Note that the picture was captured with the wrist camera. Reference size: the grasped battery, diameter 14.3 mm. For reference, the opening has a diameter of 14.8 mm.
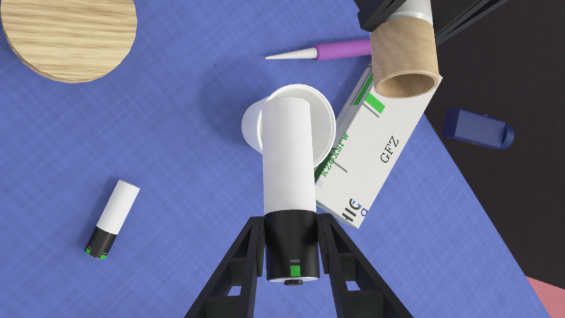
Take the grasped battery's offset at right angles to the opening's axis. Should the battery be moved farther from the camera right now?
No
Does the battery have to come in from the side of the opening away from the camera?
Yes
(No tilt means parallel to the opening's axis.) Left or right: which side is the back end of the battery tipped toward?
Right
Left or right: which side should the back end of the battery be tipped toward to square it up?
Left
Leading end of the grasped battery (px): [285, 105]
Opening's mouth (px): [406, 86]
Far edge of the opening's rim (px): [403, 97]
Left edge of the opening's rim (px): [378, 88]
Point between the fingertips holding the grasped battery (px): [290, 224]
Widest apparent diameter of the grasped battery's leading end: 48 px
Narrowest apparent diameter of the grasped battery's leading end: 20 px
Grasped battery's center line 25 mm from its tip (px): [289, 188]
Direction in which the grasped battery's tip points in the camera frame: [-0.04, -0.95, 0.30]
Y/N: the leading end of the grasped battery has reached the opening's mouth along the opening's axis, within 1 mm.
Yes
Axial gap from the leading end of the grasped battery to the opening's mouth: 0.3 mm
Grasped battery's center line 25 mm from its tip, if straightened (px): [286, 188]
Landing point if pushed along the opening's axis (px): [285, 104]
